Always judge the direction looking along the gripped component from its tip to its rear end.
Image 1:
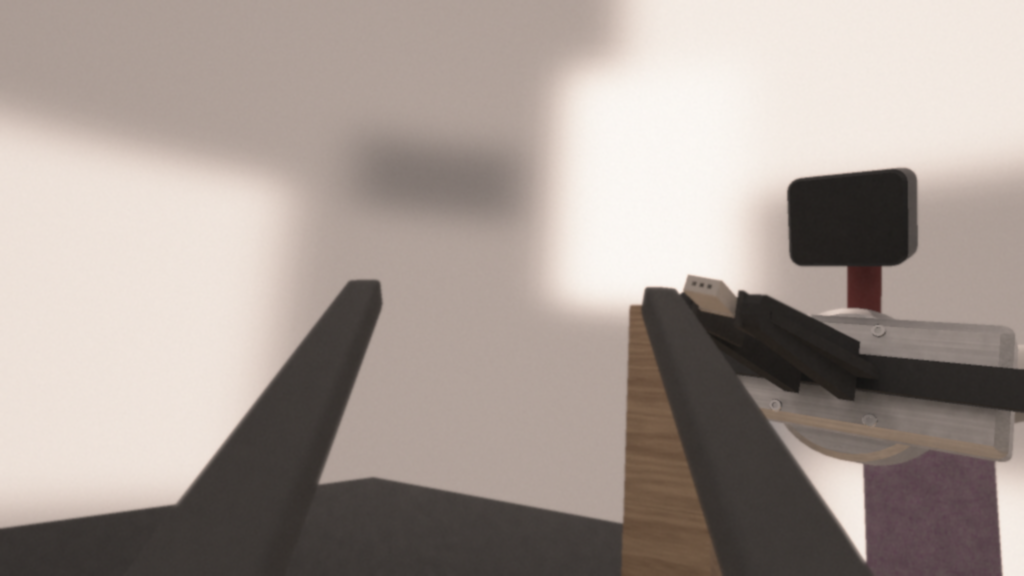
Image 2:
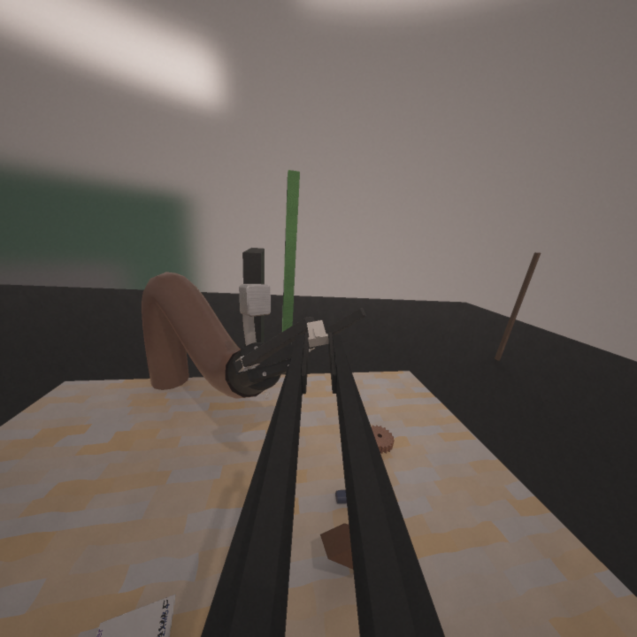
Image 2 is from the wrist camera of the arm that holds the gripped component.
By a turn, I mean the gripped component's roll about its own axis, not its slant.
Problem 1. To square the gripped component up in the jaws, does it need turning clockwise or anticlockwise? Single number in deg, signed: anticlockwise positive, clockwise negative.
7
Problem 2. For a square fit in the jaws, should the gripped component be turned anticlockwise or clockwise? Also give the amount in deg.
anticlockwise, 7°
